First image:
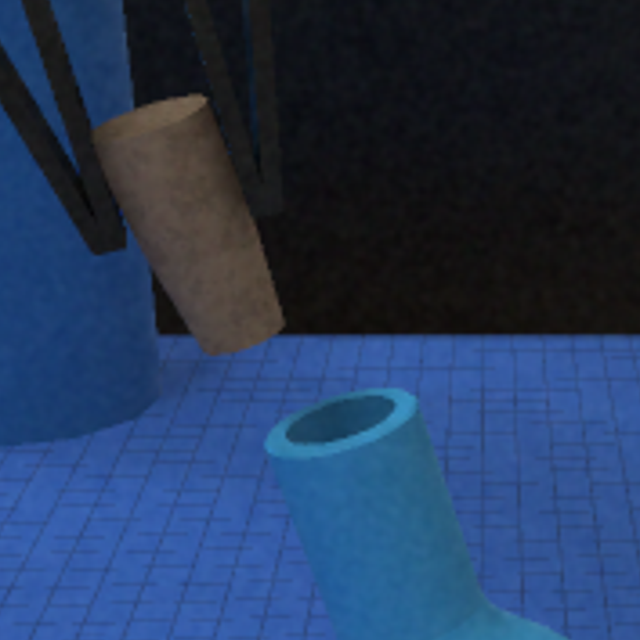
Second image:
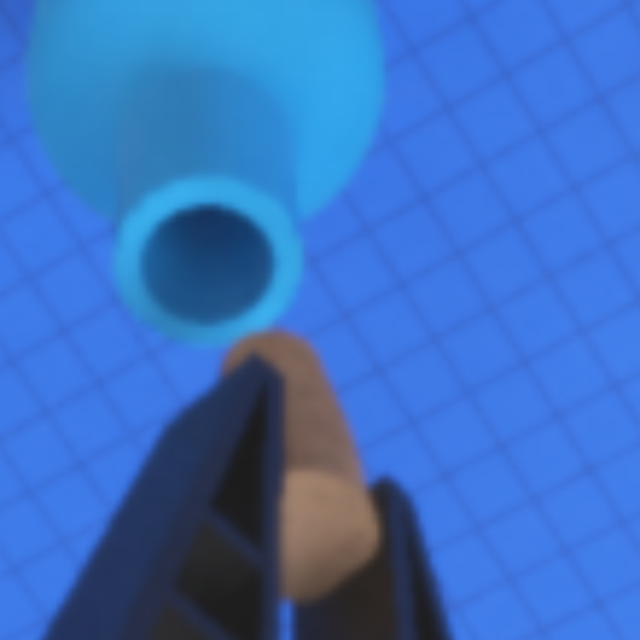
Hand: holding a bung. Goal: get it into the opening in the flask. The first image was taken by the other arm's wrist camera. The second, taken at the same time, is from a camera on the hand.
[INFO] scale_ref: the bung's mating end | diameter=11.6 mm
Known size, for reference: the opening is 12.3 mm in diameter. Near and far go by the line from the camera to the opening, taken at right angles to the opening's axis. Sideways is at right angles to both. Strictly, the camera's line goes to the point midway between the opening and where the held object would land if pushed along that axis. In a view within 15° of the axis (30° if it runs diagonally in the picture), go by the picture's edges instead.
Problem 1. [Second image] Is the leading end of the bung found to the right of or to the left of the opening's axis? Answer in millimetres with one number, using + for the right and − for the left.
5.2

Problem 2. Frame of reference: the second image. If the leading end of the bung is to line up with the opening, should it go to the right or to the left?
left

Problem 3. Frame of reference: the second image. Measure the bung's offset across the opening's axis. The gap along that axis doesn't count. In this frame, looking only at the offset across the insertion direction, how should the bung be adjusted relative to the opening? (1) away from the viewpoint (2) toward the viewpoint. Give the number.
2

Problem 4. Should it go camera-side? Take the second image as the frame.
Yes.

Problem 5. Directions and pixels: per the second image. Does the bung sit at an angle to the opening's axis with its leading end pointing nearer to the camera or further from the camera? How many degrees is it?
1° nearer
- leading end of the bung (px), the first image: (243, 335)
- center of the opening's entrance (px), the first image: (340, 419)
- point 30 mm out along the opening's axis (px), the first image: (249, 162)
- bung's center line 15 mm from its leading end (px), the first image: (185, 206)
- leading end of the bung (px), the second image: (270, 373)
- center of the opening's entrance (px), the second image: (207, 265)
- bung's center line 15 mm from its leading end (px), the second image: (286, 469)
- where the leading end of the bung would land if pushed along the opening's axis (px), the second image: (266, 303)
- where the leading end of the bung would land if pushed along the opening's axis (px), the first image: (282, 441)

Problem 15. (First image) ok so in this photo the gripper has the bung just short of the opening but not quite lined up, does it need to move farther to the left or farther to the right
farther to the right

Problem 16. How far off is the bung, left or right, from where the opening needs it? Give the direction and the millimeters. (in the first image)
6.6 mm left

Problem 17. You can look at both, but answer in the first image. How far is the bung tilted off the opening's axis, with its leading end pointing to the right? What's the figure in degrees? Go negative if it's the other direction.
3

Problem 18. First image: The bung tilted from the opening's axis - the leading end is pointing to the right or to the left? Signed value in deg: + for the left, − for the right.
-3
